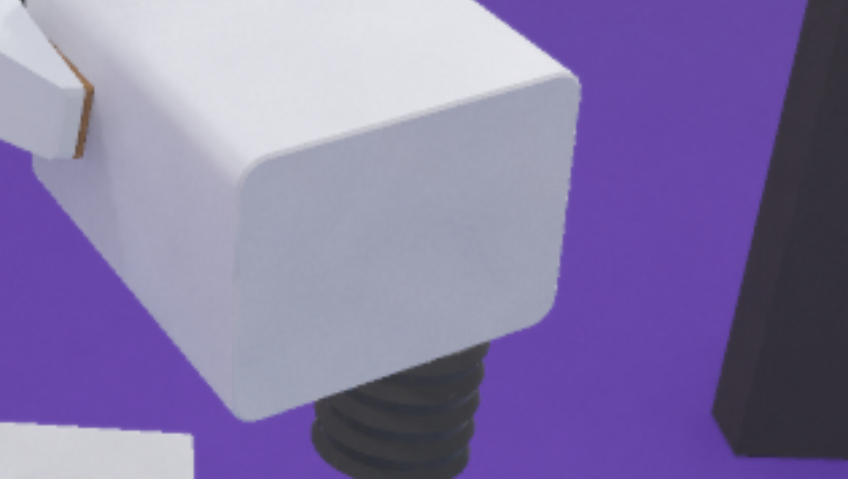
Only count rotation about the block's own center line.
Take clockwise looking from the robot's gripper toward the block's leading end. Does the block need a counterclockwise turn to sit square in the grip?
yes

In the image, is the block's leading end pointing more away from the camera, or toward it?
toward

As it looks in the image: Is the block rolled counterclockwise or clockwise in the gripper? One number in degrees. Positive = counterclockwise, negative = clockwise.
11

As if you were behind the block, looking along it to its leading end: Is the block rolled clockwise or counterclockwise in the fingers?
clockwise

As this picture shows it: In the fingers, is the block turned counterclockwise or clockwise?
counterclockwise
